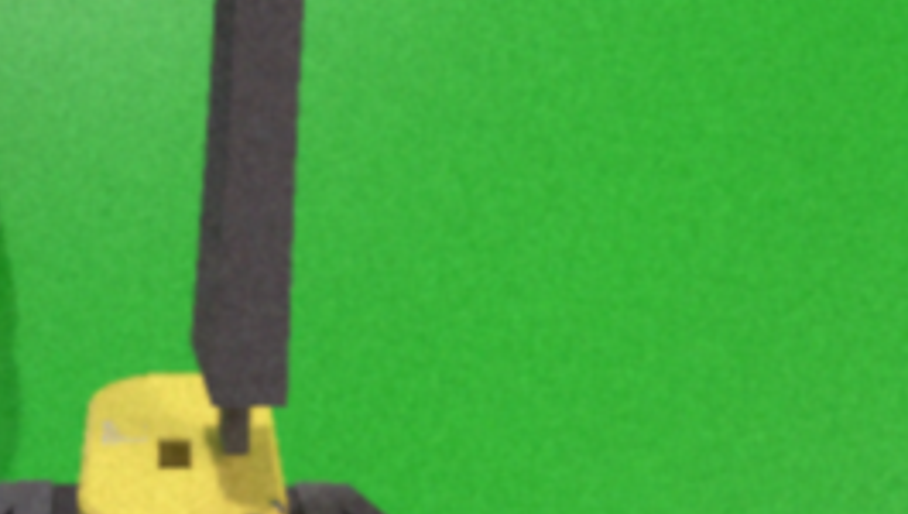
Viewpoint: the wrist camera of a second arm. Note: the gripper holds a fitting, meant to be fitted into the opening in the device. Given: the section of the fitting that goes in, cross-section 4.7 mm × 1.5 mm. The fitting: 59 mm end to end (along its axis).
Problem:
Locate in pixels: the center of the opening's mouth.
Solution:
(174,453)
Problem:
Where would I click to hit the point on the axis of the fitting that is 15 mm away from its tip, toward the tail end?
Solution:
(245,210)
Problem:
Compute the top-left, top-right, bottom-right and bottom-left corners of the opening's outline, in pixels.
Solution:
(157,438), (190,438), (192,468), (157,468)
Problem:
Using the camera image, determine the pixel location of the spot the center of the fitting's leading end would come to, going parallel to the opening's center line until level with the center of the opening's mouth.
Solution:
(231,453)
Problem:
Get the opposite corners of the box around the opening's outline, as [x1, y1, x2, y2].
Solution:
[157, 438, 192, 468]
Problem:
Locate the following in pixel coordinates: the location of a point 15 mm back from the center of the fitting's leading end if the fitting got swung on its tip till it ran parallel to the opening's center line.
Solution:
(242,210)
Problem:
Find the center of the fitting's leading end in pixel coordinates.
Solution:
(232,442)
